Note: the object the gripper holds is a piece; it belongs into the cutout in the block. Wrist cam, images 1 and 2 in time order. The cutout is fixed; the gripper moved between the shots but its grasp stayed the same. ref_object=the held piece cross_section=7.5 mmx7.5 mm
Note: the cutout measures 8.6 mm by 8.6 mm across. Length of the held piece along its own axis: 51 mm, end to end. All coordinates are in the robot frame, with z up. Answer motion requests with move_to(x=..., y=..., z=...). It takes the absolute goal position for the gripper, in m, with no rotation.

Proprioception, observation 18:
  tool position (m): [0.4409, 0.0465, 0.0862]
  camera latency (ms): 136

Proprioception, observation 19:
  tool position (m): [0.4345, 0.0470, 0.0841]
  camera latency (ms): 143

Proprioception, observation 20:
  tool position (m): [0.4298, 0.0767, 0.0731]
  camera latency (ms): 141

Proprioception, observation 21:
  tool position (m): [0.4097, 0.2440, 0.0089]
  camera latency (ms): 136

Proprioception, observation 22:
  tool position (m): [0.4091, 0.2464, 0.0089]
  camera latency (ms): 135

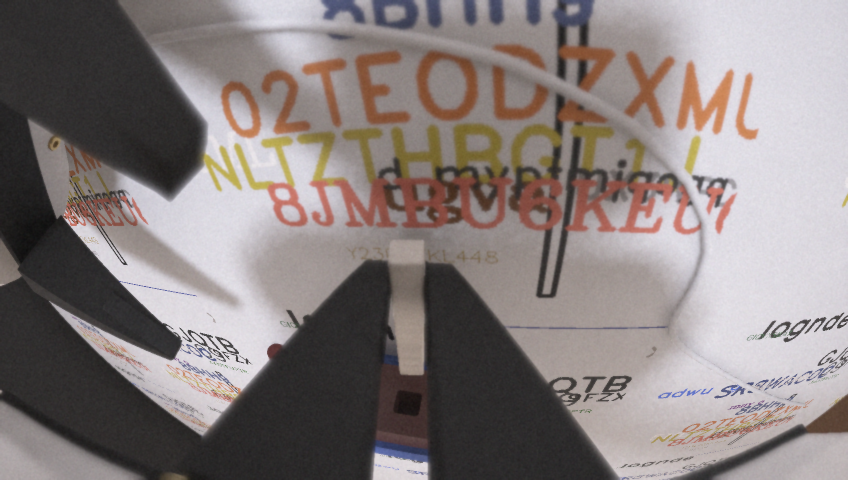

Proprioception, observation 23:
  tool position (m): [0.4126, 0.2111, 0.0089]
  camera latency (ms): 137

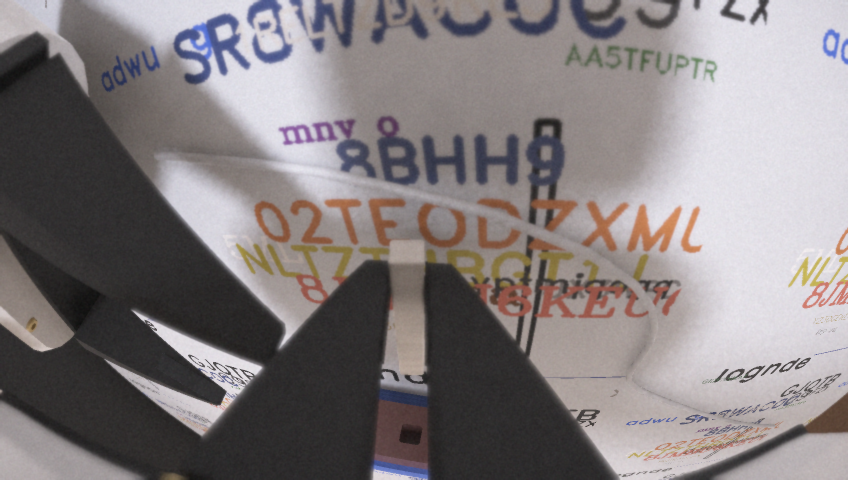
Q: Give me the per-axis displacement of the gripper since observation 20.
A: [-0.0172, 0.1344, -0.0642]

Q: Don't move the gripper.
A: move_to(x=0.4126, y=0.2111, z=0.0089)
